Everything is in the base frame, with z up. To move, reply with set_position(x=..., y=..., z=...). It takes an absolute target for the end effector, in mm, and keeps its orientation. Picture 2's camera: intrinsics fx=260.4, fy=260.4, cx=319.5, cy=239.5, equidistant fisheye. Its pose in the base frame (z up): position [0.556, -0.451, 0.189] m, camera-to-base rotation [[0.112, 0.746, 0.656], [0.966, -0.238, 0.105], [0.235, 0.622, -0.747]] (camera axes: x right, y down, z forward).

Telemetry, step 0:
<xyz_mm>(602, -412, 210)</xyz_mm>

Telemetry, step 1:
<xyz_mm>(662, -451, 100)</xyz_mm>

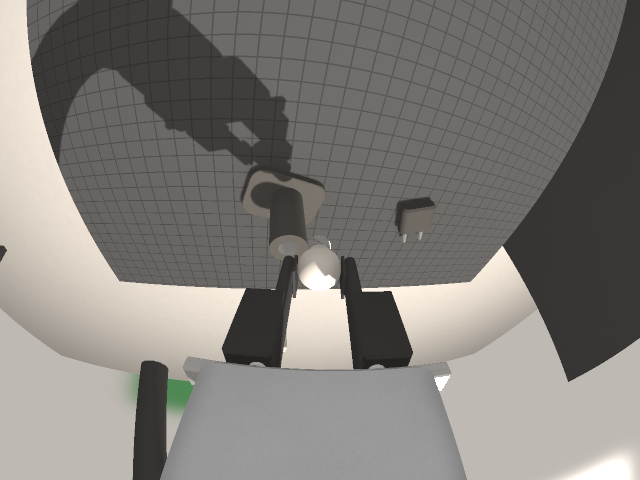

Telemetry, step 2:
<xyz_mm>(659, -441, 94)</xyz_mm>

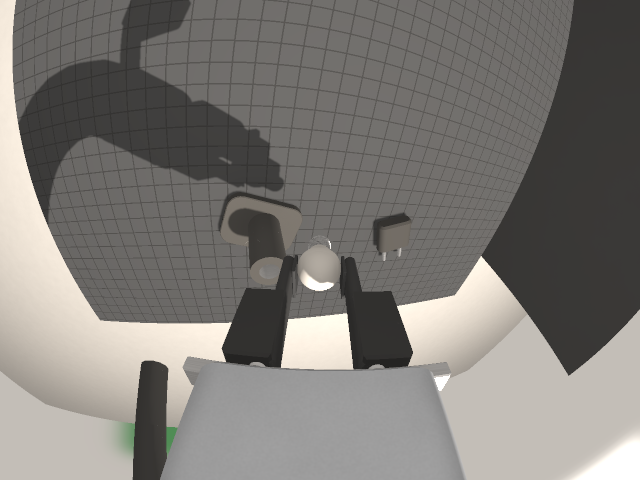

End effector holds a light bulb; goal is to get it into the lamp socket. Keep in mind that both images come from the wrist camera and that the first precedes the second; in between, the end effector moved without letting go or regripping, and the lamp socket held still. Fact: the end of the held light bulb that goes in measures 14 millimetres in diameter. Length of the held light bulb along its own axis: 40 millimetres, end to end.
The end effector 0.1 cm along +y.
set_position(x=659, y=-440, z=94)
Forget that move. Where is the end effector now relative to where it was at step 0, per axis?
(57, -29, -116)
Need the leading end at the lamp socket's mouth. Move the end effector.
set_position(x=679, y=-478, z=87)
